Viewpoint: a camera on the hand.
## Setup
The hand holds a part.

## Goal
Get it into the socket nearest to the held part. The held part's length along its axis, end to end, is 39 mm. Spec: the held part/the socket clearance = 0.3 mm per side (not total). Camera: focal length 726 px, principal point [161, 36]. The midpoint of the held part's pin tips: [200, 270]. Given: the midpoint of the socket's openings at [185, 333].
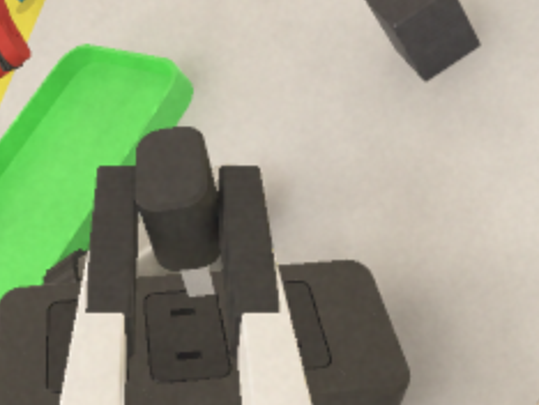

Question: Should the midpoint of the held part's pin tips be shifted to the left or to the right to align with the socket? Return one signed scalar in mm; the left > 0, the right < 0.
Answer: 3.0
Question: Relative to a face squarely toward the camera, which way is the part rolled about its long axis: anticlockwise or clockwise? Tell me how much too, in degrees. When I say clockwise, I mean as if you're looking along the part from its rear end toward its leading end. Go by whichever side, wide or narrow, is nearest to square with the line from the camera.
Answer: clockwise, 11°
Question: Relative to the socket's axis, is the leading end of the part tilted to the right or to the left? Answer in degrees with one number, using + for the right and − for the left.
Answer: 12
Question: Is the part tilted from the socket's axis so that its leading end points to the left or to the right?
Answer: right
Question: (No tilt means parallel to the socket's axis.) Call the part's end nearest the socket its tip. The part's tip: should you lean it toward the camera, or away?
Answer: toward
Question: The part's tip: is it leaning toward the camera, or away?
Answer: away
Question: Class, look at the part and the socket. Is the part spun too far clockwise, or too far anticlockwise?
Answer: clockwise
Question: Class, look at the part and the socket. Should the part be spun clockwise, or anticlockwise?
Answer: anticlockwise
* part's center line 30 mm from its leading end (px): [177, 191]
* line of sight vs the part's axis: 36°
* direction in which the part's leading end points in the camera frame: [0.20, 0.78, 0.59]
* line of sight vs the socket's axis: 31°
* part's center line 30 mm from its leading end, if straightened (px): [206, 188]
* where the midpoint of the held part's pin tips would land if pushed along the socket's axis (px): [197, 331]
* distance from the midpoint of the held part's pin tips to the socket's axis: 3.1 mm
